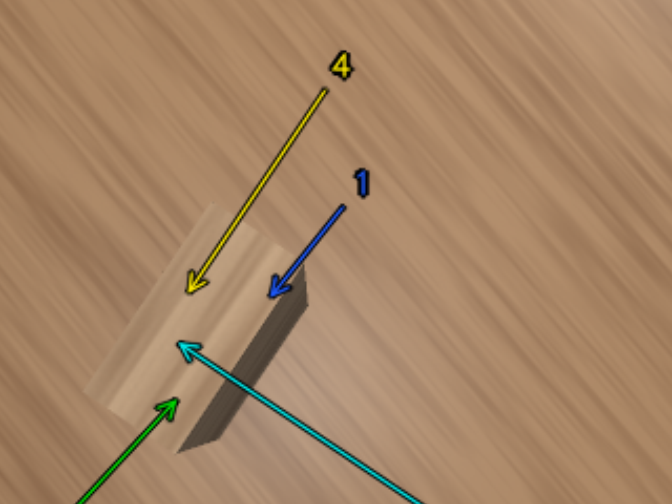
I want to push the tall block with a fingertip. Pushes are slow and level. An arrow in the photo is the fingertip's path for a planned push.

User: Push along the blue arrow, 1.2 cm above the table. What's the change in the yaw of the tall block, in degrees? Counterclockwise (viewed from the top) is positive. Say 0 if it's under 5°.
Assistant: 0
